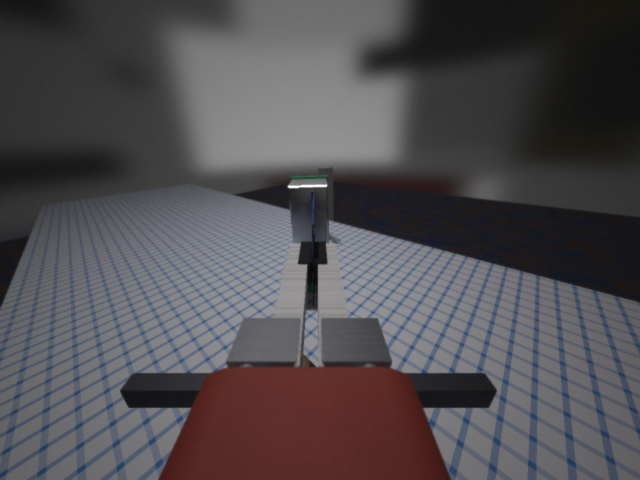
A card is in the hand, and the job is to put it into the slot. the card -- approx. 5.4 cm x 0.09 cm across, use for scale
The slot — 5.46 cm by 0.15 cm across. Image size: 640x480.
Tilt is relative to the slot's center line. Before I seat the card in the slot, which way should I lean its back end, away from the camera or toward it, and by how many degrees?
Away from the camera, by 2 degrees.
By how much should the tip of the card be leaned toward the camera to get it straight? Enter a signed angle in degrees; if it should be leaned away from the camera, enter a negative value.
2°
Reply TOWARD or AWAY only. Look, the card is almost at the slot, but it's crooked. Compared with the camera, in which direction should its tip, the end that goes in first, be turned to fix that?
TOWARD
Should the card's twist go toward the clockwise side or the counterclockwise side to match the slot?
counterclockwise
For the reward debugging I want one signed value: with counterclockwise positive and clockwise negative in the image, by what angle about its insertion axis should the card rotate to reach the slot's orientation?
2°
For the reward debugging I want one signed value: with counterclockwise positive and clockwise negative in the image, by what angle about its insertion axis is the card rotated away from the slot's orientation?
-2°
